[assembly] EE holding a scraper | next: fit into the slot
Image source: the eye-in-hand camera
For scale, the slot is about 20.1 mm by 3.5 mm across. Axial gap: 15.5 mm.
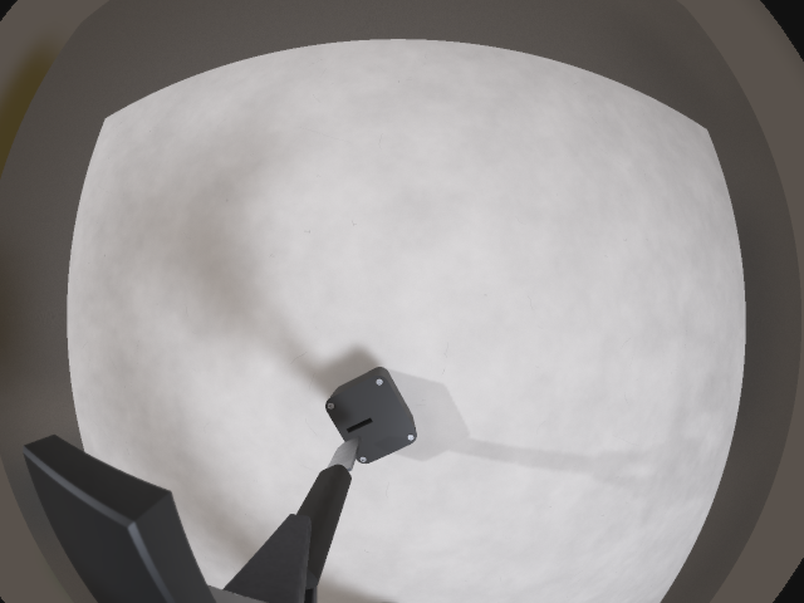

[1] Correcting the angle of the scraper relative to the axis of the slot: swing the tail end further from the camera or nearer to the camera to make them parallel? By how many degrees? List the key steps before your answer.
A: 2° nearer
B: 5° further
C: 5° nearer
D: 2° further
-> If it were straight, the scraper would be seen about 24° from end-on
It's seen about 22° from end-on
Its tail end leans 24 - 22 = 2° nearer to the camera, so its tip points further from the camera
Answer: D
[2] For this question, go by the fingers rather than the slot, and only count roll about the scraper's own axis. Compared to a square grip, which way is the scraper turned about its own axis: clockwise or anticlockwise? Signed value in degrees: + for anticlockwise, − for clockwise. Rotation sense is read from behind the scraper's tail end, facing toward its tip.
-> 31
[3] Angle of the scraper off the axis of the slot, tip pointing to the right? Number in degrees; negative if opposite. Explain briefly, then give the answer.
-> Tip at (351, 439)
50 mm back along its center line: (337, 471)
If it were straight, that would be at (339, 475)
The difference has a component of 3.0 px to the left
At about 1.89 px/mm, that's 3.0 / 1.89 = 1.6 mm
Its tail end leans asin(1.6 / 50) = 2° that way, so its tip points to the right
Answer: 2
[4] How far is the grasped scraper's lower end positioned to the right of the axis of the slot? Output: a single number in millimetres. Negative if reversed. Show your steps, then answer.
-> Tip at (351, 439), slot at (359, 425)
Gap along the axis ≈ 15.5 mm
Pushed straight in, it lands at (354, 431)
Its miss has a component of 3.2 px to the left
Scale that way ≈ 1.37 px/mm
Offset = 3.2 / 1.37 = 2.3 mm
Answer: -2.3
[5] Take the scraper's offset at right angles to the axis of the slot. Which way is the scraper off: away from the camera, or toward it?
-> away
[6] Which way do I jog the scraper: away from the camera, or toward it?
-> toward
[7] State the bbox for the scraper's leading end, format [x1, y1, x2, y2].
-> [343, 435, 359, 444]
